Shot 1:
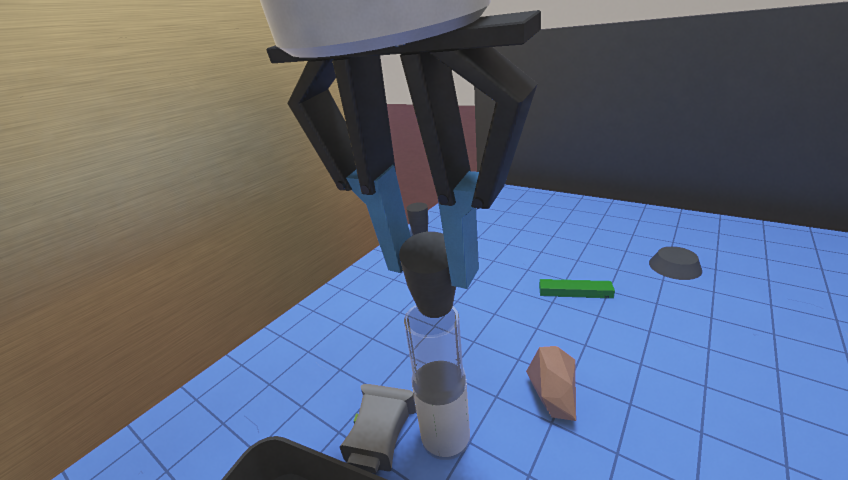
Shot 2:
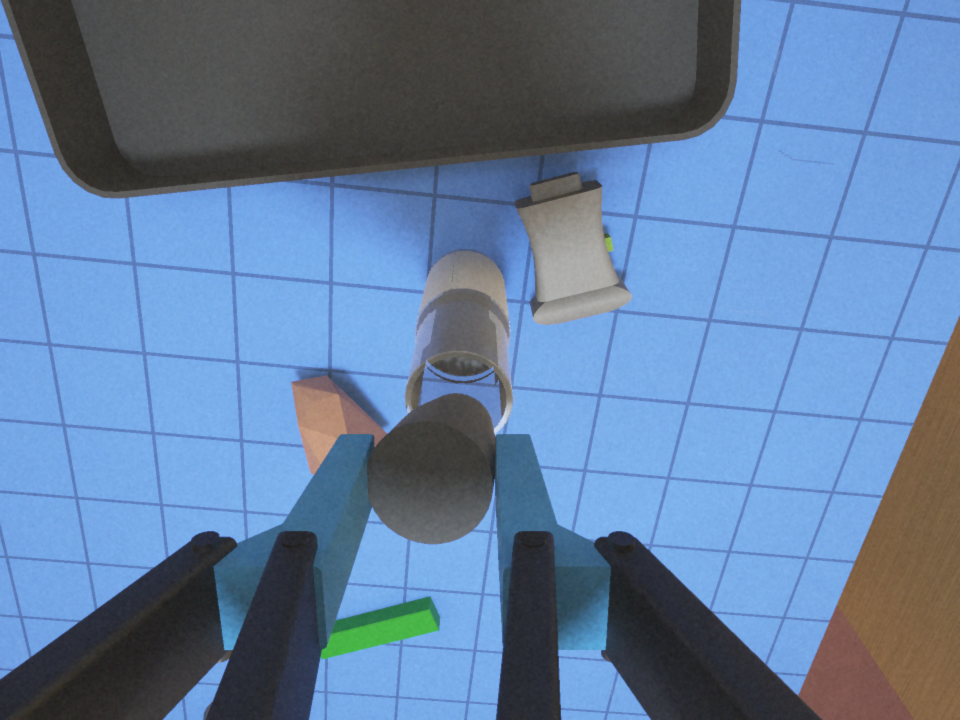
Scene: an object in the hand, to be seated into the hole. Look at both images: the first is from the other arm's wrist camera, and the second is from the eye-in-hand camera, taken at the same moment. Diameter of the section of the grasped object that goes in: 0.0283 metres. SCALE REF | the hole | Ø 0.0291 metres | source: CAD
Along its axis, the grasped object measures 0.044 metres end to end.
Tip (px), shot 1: [435, 302]
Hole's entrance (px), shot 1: [431, 317]
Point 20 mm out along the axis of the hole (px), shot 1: [428, 290]
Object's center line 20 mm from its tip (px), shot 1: [432, 281]
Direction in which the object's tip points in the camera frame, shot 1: [0.10, 0.72, 0.69]
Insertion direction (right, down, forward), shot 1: [0.10, 0.87, 0.49]
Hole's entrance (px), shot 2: [458, 401]
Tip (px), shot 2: [456, 428]
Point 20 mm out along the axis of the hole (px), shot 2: [456, 434]
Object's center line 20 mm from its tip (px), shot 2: [445, 450]
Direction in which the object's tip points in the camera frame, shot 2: [0.12, -0.19, 0.97]
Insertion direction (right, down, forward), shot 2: [0.00, -0.41, 0.91]
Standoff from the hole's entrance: 7.3 mm
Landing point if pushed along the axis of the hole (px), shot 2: [457, 416]
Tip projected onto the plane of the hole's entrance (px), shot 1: [436, 312]
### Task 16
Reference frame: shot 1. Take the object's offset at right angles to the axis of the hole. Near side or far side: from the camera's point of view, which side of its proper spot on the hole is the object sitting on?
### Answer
Far side
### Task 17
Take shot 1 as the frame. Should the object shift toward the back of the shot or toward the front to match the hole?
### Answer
Toward the front
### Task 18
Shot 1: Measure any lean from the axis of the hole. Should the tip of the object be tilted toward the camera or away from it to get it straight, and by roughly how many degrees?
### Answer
Toward the camera, 14°
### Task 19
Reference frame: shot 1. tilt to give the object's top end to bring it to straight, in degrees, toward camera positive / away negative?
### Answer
-14°
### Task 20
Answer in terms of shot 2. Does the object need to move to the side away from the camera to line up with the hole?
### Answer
No
